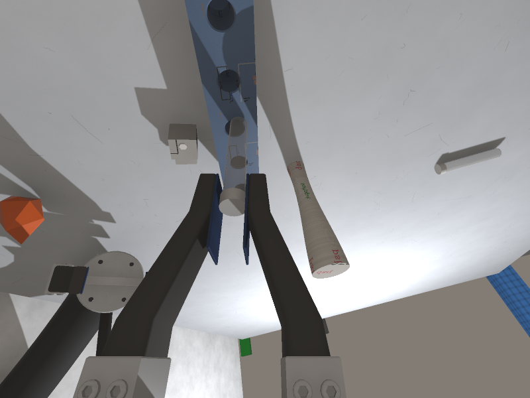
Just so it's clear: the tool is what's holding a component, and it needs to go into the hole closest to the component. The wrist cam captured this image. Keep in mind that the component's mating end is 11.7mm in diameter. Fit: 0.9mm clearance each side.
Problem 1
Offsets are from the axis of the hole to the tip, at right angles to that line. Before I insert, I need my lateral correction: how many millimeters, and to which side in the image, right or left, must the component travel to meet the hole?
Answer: 3 mm, left
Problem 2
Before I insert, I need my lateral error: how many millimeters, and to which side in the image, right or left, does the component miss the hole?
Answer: 3 mm, right
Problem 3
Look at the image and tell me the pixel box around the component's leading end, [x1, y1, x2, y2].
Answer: [231, 116, 246, 129]
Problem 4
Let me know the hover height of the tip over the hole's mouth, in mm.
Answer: 1
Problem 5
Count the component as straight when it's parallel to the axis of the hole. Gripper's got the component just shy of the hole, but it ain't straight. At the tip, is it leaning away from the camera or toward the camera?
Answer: Away
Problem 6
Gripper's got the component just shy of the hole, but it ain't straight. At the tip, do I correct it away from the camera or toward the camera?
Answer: Toward
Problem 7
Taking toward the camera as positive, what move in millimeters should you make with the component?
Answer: -4 mm
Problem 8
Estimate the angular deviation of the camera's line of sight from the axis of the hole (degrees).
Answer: 36
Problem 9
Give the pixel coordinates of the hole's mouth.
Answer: [234, 128]
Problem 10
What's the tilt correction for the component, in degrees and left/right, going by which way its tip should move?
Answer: 8° left
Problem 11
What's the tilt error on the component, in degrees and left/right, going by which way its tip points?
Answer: 8° right
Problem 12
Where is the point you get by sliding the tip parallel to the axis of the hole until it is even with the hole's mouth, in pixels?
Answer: [238, 122]
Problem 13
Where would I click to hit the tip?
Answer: [238, 123]
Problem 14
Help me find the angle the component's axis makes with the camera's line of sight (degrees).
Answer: 32
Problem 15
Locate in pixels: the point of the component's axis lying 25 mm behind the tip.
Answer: [237, 145]
